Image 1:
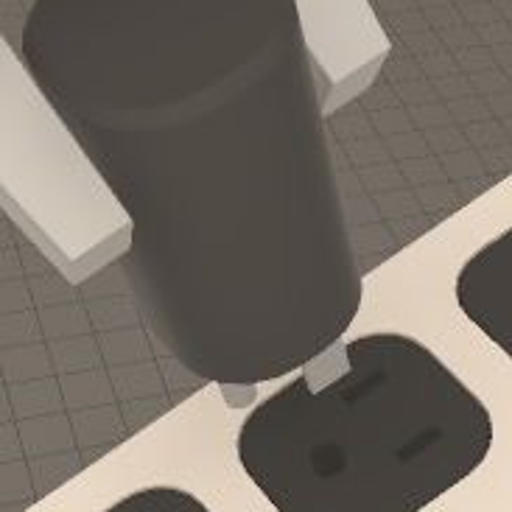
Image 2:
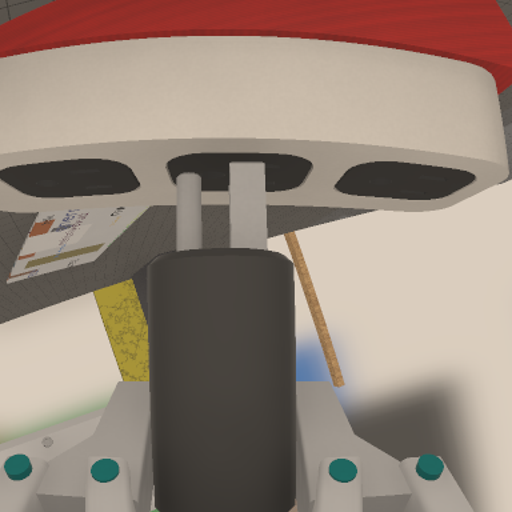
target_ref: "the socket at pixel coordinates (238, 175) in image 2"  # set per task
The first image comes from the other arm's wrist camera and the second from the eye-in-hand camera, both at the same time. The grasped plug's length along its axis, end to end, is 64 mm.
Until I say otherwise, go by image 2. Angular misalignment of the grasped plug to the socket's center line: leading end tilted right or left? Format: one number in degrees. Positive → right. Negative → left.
-1
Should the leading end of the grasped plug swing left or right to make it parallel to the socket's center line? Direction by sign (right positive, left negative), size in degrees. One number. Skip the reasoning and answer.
+1
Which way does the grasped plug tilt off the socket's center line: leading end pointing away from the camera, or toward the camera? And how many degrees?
away, 2°
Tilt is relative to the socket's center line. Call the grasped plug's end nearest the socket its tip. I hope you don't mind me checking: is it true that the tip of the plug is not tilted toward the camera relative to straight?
Yes
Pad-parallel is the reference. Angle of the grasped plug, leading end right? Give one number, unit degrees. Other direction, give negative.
-1
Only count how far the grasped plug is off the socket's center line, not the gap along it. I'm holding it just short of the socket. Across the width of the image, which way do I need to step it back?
To the right.
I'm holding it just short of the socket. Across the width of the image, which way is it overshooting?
To the left.
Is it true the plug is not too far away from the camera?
Yes
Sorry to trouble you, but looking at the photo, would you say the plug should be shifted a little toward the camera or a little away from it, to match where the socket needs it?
away
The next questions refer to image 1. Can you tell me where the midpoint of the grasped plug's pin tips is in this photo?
[275, 374]
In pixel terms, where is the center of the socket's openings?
[361, 435]
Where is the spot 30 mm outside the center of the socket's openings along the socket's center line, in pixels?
[325, 305]
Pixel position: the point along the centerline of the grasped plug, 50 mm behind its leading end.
[184, 109]
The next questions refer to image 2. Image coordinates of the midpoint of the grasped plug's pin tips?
[219, 174]
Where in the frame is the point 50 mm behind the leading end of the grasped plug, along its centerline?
[223, 433]
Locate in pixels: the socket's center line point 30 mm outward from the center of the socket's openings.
[239, 306]
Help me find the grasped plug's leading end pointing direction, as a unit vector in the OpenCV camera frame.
[-0.02, -1.00, -0.03]
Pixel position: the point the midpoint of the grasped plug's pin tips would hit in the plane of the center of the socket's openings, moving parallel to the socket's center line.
[219, 153]
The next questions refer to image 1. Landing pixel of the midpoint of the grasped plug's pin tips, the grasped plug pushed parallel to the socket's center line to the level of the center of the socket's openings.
[281, 391]
